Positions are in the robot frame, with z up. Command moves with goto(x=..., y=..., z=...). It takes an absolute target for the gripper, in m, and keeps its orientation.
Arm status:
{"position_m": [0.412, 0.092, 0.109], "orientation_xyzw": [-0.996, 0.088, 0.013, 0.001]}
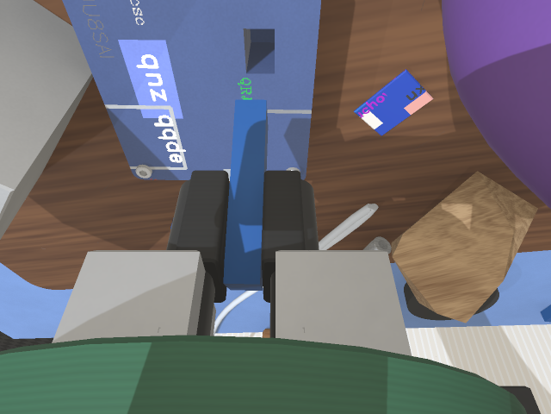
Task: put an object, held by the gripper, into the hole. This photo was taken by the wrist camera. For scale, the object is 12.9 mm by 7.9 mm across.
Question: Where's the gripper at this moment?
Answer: [0.412, 0.092, 0.109]
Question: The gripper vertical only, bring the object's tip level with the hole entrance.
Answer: goto(x=0.412, y=0.092, z=0.084)
